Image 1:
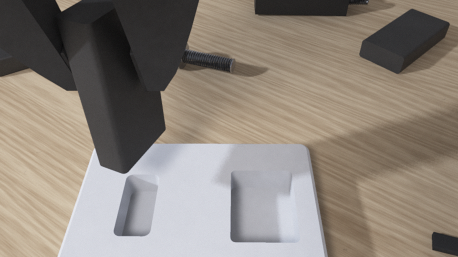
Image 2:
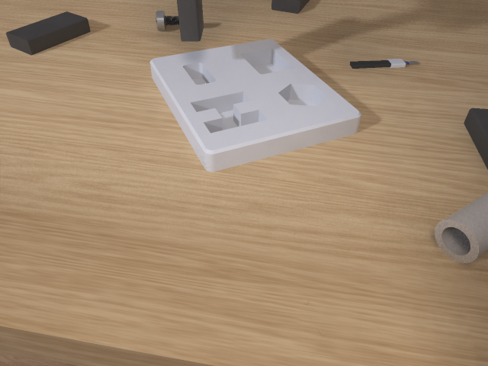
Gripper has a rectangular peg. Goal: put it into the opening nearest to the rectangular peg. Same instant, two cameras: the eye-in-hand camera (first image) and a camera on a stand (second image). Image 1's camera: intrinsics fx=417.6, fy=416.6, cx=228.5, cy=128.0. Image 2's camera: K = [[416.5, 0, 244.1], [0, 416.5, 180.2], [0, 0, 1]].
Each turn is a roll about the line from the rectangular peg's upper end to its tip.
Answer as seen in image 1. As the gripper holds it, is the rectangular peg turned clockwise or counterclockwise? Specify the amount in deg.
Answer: 24 deg clockwise
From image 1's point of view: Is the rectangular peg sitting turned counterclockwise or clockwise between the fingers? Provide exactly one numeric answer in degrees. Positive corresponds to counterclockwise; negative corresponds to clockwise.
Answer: -24
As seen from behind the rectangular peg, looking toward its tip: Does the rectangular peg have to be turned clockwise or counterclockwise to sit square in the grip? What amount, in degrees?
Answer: 24 deg counterclockwise
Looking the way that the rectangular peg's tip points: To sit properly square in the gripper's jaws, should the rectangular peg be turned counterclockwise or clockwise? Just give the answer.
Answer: Counterclockwise
